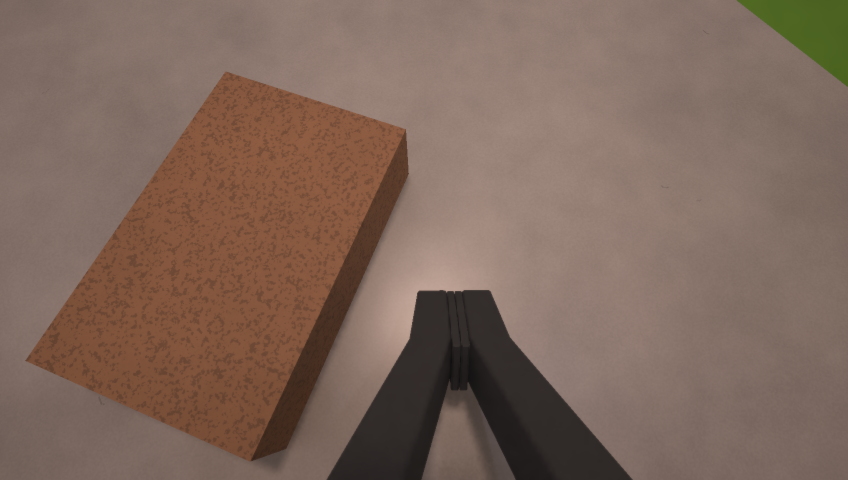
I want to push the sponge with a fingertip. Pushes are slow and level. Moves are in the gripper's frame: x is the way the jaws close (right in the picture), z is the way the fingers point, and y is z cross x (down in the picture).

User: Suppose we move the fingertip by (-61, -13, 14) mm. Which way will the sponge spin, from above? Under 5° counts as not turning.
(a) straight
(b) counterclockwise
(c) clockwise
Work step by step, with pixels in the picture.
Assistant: The push goes from (453, 311) to (272, 255).
In the picture, it goes mostly left.
The center of mass is at (254, 249).
The push's line passes through the center of mass.
Pushing left, through the center of mass, slides it with almost no turn.
Answer: a
